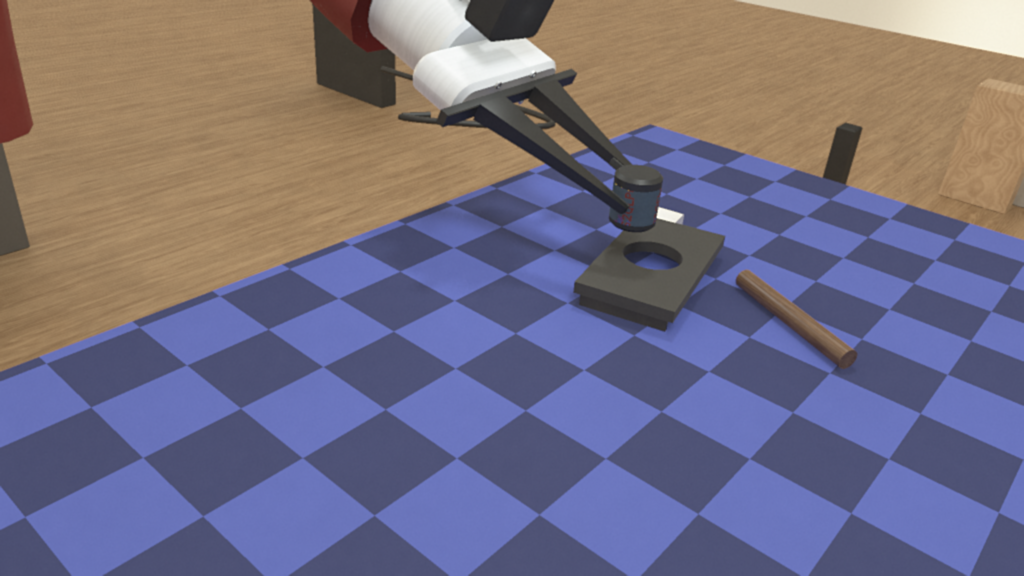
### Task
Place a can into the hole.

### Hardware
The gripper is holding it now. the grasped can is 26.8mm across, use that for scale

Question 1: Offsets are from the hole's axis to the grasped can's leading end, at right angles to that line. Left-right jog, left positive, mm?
-14.6 mm

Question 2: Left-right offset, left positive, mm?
14.6 mm
